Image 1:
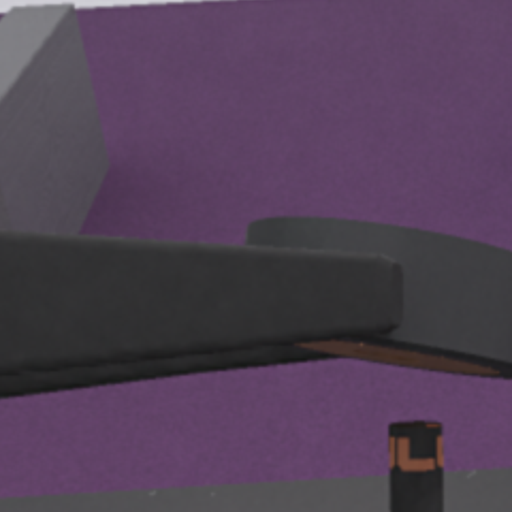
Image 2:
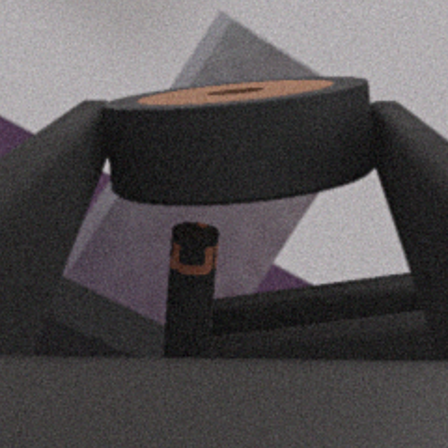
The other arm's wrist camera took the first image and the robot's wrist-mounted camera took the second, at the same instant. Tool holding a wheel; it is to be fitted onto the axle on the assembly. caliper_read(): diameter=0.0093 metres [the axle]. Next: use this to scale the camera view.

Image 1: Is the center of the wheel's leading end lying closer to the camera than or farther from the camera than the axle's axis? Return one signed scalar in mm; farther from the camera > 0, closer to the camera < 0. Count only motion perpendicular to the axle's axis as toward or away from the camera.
-7.3
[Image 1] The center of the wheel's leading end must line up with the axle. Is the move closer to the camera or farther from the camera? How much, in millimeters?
7.3 mm farther
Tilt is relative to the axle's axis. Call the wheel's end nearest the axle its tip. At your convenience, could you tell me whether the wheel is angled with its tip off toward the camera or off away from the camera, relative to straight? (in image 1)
Toward
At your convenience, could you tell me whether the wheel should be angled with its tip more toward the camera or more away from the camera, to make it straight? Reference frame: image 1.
Away
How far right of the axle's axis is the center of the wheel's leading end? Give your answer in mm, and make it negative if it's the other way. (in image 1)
-4.7
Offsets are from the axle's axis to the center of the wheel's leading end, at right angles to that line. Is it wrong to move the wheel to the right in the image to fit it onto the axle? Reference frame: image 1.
No
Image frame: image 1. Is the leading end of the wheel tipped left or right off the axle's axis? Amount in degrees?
10° left
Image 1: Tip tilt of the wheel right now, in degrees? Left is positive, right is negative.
+10°
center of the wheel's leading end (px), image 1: [386, 355]
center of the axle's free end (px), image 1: [415, 424]
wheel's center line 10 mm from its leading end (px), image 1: [395, 294]
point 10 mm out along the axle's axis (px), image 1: [414, 365]
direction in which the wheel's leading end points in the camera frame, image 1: [-0.15, 0.99, 0.00]
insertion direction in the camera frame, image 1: [0.02, 0.99, 0.13]
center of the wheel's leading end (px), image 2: [243, 177]
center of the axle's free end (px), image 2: [195, 230]
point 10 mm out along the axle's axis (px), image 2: [199, 181]
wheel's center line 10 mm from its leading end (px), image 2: [238, 125]
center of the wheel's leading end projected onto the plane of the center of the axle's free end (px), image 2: [238, 238]
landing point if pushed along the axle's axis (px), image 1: [387, 430]
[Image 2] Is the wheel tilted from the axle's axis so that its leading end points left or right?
right
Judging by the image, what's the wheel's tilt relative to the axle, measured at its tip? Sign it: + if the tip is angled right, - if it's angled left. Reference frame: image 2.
10°
